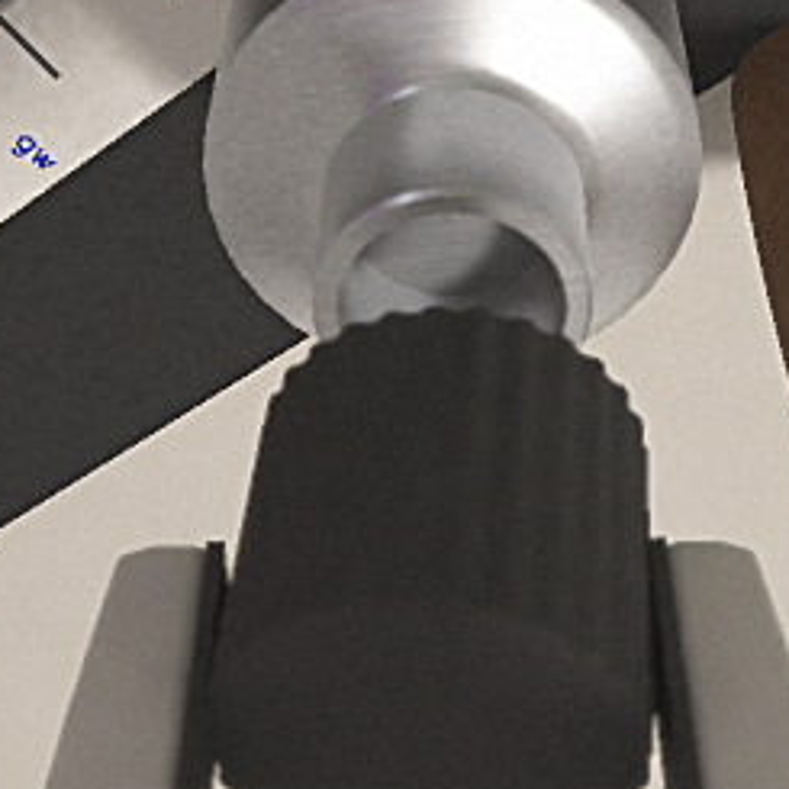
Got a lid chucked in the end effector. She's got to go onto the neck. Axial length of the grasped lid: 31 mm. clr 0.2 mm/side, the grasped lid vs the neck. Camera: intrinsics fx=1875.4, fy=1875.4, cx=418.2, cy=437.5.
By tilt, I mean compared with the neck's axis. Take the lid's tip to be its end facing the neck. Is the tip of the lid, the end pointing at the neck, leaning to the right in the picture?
Yes
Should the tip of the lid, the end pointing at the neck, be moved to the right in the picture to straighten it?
No
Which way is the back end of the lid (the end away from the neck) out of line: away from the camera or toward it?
Away from the camera
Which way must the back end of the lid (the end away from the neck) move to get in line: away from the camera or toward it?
Toward it
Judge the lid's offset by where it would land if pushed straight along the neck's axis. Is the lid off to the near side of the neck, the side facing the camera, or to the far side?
near
